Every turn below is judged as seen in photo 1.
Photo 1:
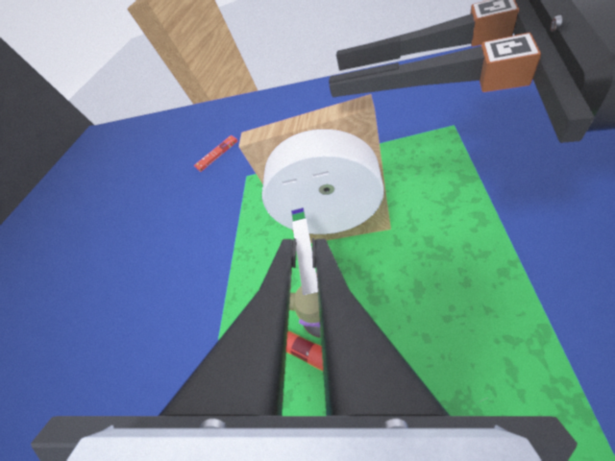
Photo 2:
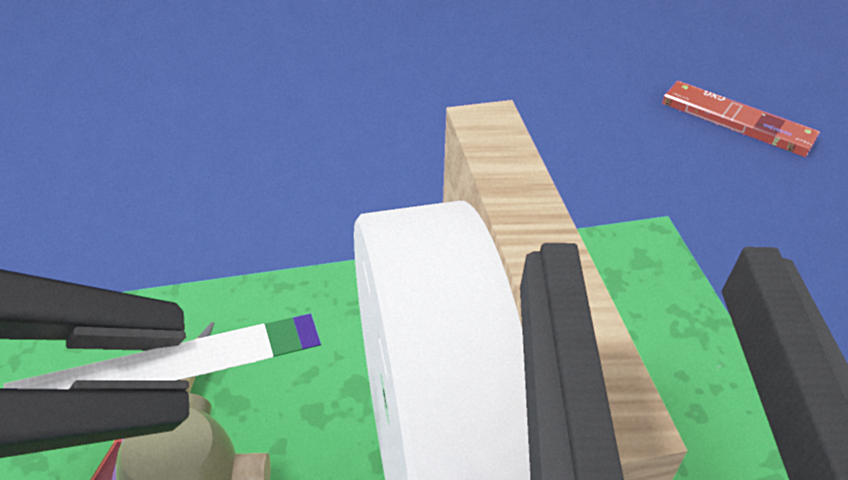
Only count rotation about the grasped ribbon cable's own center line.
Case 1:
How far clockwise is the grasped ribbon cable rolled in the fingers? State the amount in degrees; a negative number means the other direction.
-13

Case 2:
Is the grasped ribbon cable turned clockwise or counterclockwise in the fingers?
Counterclockwise
